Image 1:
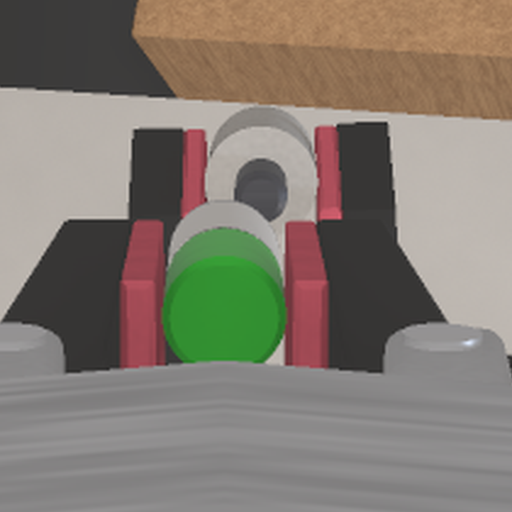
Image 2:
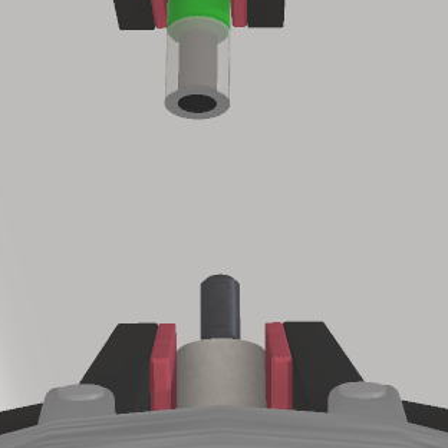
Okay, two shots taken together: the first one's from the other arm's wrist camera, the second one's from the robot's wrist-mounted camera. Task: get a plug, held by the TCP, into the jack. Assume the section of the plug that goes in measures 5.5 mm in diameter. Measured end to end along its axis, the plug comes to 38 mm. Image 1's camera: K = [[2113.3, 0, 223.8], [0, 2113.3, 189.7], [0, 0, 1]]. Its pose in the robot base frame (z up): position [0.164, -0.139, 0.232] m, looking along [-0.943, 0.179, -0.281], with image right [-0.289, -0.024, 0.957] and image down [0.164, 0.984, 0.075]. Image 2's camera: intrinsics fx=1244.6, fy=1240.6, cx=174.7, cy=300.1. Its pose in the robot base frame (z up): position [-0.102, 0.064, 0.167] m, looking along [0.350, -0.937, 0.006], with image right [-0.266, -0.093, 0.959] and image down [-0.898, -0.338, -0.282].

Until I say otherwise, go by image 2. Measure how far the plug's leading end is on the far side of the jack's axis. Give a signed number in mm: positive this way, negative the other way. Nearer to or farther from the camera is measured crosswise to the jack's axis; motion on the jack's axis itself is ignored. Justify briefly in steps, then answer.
Image 2: leading end at (219, 279), jack at (197, 103)
Image 1: leading end at (260, 198), jack at (224, 253)
Let g be the gap along the axis, d the offset away from image 2's camera, and s the offset to the right in image 2
s ≈ 3.7 mm
In image 2 it looks 24.5 mm out along the axis: 0.88 g + 0.48 d - 0.01 s = 24.5
In image 1 it looks 5.7 mm out along the axis: 0.21 g + 0.98 d + 0.05 s = 5.7
Solving: g = 28.1 mm, d = -0.4 mm
=> -0.4
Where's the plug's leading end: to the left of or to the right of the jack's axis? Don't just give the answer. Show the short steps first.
Leading end at (219, 279), jack at (197, 103)
Gap along the axis ≈ 28.1 mm
Pushed straight in, it lands at (222, 102)
Its miss has a component of 24.8 px right
Scale that way ≈ 6.74 px/mm
Offset = 24.8 / 6.74 = 3.7 mm
=> Right
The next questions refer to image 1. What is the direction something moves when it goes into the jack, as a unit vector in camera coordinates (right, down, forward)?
[0.00, 0.18, -0.98]
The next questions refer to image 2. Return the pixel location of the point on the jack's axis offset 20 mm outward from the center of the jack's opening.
(194, 227)
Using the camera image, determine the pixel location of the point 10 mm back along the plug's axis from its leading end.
(220, 346)
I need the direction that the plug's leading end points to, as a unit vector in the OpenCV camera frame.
[0.00, -0.93, 0.37]
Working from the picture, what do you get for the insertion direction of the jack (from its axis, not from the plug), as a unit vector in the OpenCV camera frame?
[0.02, -0.94, 0.34]
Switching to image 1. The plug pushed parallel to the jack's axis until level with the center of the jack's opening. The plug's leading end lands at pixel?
(265, 256)
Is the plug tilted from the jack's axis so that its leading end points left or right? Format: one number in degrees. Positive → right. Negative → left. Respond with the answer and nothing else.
-1
